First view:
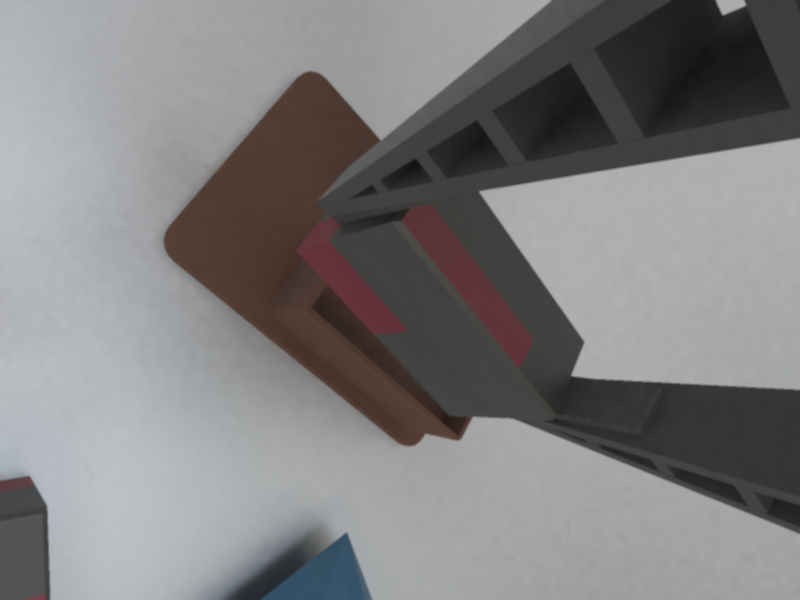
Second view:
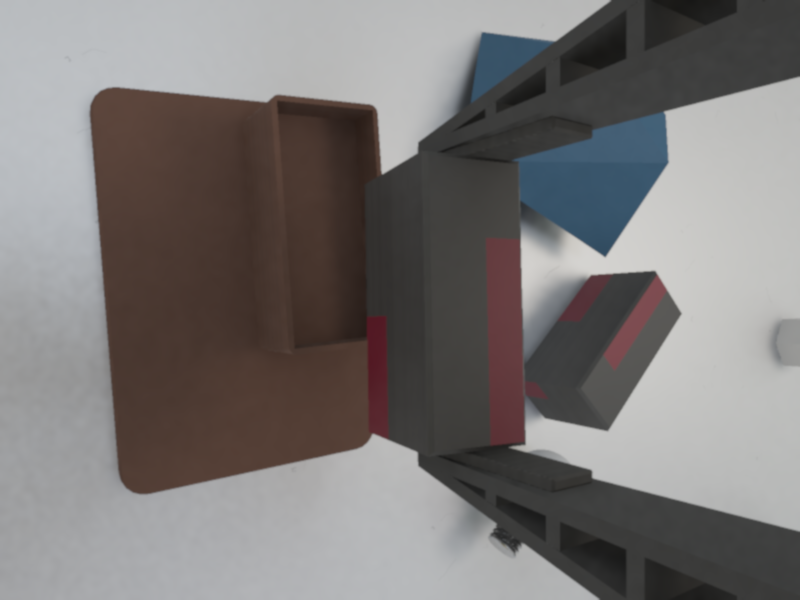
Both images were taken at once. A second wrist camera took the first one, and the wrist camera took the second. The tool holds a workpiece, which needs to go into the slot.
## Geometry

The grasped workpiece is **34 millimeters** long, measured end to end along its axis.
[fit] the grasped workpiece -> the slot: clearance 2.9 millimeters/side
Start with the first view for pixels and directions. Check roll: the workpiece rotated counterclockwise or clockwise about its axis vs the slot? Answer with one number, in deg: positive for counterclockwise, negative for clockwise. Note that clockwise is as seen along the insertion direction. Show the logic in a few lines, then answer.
Across its leading end, its midline runs from [323, 219] to [462, 378]
Matched to the slot, that would run from [319, 225] to [465, 372]
So it's rolled about 4° clockwise
Answer: -4

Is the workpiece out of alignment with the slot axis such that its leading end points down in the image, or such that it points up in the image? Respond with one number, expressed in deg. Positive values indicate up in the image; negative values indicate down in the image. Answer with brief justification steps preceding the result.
Leading end at [398, 305]
30 mm back along its center line: [492, 291]
If it were straight, that would be at [483, 301]
The difference has a component of 10.2 px up in the image
At about 4.73 px/mm, that's 10.2 / 4.73 = 2.2 mm
Its back end leans asin(2.2 / 30) = 4° that way, so its leading end points down in the image
Answer: -4

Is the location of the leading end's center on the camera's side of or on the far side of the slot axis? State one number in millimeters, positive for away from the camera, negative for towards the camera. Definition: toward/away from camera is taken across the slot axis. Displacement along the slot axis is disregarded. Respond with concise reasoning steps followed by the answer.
The first view: leading end at [398, 305], slot at [414, 337]
The second view: leading end at [408, 307], slot at [335, 225]
Let g be the gap along the axis, d the offset away from the first view's camera, and s the offset downward in the first view
s ≈ -8.7 mm
In the first view it looks -4.0 mm out along the axis: 0.61 g + 0.79 d + 0.03 s = -4.0
In the second view it looks 11.7 mm out along the axis: 0.44 g - 0.37 d + 0.82 s = 11.7
Solving: g = 23.5 mm, d = -22.9 mm
Answer: -22.9

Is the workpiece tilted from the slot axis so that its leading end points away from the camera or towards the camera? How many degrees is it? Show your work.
If it were straight, the workpiece would be seen about 36° from end-on
It's seen about 42° from end-on
Its back end leans 42 - 36 = 6° away from the camera, so its leading end points towards the camera
Answer: 6° towards
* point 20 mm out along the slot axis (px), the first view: [458, 338]
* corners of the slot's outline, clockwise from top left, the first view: [365, 228], [497, 361], [458, 436], [311, 307]
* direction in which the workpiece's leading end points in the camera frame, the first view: [-0.67, 0.10, 0.74]
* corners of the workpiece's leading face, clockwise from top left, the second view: [367, 189], [442, 195], [447, 420], [371, 427]
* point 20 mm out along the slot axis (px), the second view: [369, 215]
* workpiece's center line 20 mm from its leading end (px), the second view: [446, 304]
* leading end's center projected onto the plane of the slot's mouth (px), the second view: [364, 308]
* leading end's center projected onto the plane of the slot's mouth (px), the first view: [348, 308]

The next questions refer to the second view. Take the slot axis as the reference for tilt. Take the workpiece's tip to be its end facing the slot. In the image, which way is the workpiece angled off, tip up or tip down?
Tip down
